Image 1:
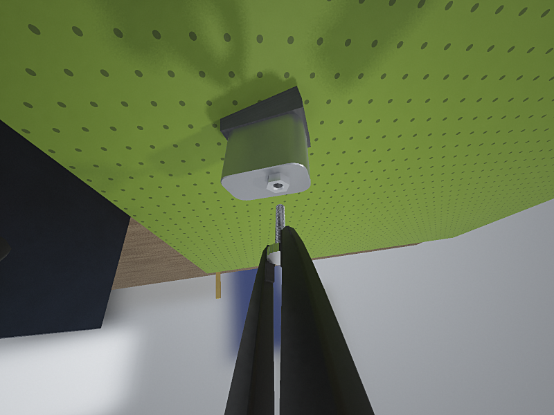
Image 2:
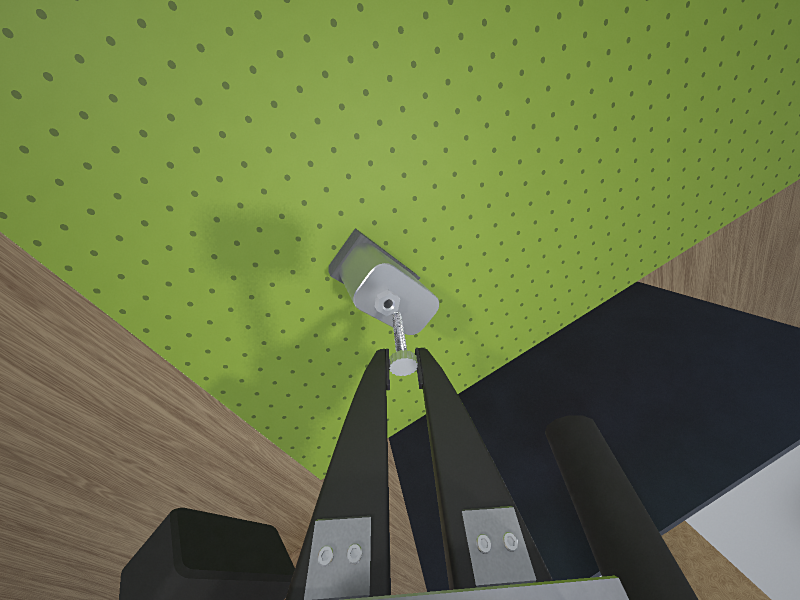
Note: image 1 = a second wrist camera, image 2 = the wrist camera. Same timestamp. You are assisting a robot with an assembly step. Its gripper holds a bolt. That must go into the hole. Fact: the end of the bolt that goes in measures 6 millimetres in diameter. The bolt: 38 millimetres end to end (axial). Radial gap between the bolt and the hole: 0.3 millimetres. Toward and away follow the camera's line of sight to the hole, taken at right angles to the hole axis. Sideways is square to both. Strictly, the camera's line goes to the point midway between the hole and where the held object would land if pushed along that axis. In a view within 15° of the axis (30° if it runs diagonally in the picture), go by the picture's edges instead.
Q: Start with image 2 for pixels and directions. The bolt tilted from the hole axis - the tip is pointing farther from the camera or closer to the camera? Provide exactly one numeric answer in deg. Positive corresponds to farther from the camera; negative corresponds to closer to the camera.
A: -1
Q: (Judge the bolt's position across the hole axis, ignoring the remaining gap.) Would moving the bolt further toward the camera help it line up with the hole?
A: No
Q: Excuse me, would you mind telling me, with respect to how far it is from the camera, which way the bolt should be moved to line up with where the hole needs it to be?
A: Farther from the camera
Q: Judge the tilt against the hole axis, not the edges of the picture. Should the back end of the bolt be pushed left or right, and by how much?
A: Right, 19°
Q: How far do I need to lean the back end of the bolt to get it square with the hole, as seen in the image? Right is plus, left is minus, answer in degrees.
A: 19°
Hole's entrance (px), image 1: (277, 186)
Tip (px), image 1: (280, 207)
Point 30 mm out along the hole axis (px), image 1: (277, 226)
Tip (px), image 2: (396, 315)
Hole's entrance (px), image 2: (388, 304)
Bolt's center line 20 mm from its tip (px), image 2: (399, 339)
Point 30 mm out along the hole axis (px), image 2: (406, 329)
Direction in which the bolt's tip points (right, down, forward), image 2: [-0.10, -0.63, 0.77]
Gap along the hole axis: 15.9 mm
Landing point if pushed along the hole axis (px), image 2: (387, 303)
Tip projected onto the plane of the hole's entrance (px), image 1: (280, 187)
